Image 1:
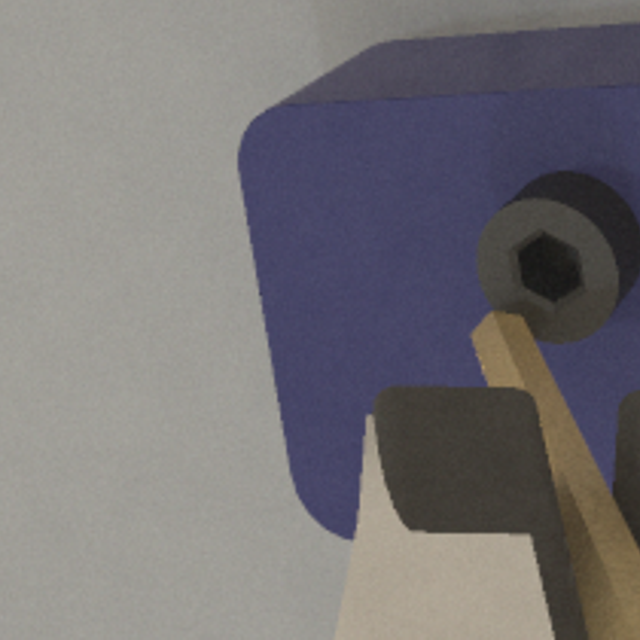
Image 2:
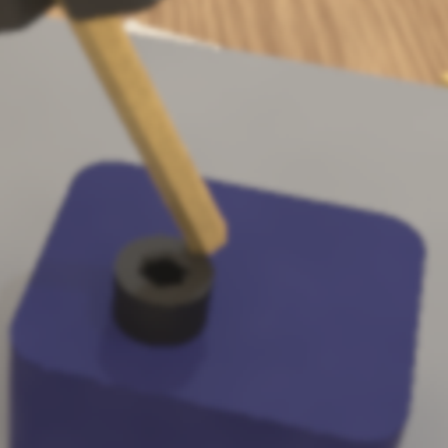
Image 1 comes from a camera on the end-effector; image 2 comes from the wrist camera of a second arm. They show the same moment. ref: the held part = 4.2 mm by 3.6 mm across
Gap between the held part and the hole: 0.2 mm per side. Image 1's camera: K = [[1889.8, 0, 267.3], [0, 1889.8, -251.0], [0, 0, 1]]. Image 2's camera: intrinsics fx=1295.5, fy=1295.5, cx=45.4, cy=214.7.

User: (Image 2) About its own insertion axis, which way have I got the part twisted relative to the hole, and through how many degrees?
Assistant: Counterclockwise, through 10 degrees.

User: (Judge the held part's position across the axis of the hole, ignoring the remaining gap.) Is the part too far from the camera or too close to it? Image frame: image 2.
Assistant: Too far from the camera, by 4 mm.

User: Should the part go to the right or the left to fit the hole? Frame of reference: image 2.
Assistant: It should go to the left.

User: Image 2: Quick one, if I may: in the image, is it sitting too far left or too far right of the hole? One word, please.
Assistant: right

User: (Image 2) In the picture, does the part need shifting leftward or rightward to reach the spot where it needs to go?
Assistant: It needs shifting leftward.

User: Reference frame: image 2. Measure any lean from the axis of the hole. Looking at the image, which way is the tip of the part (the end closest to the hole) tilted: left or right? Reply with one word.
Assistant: right

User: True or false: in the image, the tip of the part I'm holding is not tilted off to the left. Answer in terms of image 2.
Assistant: True
